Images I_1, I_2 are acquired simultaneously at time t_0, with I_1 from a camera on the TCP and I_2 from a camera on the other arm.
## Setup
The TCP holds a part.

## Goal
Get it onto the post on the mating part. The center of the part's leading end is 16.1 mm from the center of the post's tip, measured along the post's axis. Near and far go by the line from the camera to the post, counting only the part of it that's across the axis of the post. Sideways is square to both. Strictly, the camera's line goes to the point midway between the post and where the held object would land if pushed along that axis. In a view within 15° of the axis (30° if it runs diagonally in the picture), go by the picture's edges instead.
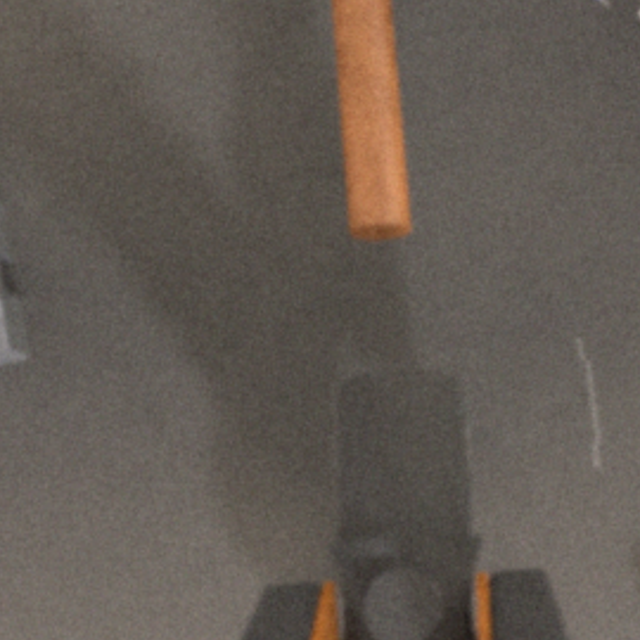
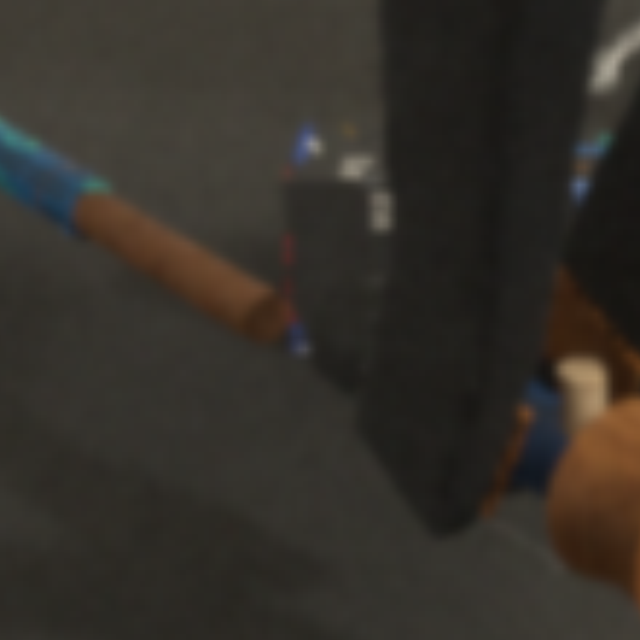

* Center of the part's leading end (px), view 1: (400, 382)
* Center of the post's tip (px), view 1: (380, 232)
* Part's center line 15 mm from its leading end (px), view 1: (405, 543)
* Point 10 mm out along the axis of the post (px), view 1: (388, 329)
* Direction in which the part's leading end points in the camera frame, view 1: [-0.06, -0.97, 0.23]
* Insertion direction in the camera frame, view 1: [-0.10, -0.98, 0.19]
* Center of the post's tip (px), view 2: (267, 319)
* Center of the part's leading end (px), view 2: (355, 330)
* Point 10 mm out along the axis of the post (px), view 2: (318, 351)
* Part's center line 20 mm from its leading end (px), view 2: (468, 398)
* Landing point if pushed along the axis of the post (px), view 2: (270, 280)
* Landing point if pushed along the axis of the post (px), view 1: (386, 219)
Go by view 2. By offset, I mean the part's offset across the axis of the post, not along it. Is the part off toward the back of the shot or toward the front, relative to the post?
Toward the front
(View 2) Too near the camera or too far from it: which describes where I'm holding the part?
Too near the camera.
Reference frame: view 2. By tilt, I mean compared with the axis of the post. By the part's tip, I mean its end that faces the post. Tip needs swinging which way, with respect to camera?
Toward the camera.
